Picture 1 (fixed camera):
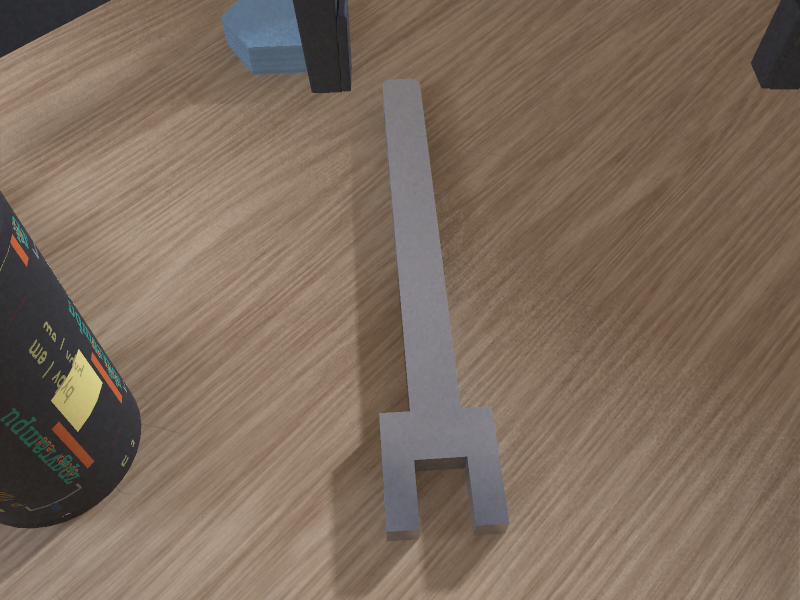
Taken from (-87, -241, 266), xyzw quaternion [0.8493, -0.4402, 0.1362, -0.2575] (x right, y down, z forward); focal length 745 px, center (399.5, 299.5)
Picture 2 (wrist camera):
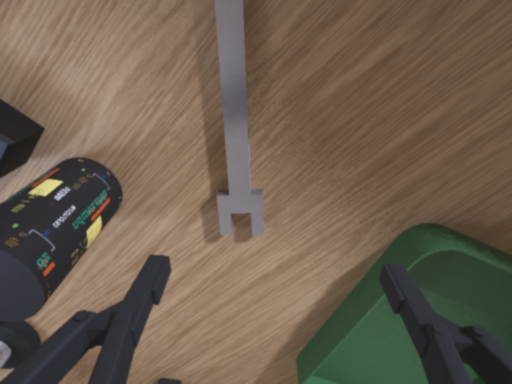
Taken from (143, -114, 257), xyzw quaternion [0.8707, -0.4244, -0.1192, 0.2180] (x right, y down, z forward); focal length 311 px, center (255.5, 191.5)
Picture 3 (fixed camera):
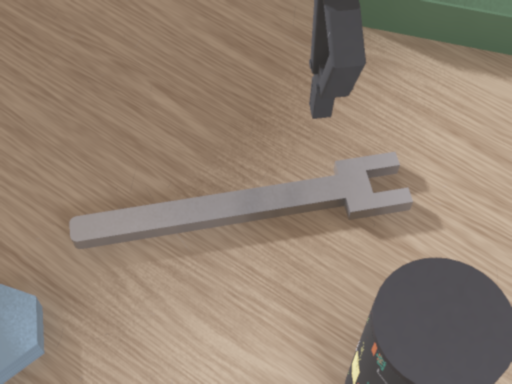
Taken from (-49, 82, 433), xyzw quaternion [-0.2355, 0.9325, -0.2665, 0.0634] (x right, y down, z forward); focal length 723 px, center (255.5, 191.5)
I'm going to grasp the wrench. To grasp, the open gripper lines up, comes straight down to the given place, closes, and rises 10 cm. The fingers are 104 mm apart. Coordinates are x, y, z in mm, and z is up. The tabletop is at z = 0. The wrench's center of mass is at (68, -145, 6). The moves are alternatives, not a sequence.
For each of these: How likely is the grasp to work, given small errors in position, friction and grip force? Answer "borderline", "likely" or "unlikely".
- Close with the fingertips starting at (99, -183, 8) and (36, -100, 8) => likely
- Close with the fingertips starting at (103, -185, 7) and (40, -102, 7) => likely
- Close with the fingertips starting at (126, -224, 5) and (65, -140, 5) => unlikely
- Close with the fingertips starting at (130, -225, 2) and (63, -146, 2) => unlikely
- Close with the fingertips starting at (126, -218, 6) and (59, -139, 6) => borderline
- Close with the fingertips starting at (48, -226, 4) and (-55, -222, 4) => unlikely
